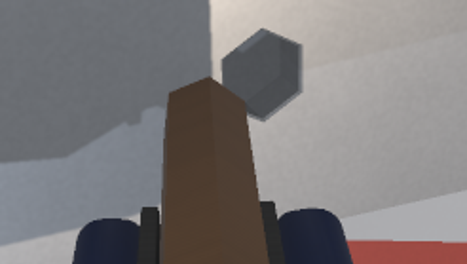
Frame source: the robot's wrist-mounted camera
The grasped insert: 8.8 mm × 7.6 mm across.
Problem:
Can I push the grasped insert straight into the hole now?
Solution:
Not yet. Tilt the grasped insert's rear end 19° right, pivoting on its tip. Twist it 10° counterclockwise, as seen from its rear end. Move the grasped insert 9.0 mm right and 1.1 mm up in the image. Then slide it straight in.
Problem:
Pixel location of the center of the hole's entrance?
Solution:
(262, 76)
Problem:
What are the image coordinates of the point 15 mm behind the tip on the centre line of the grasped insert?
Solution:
(207, 181)
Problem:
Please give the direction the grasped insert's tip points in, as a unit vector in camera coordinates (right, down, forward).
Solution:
[-0.01, -0.42, 0.91]
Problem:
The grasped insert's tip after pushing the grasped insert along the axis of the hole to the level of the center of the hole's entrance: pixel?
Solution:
(183, 96)
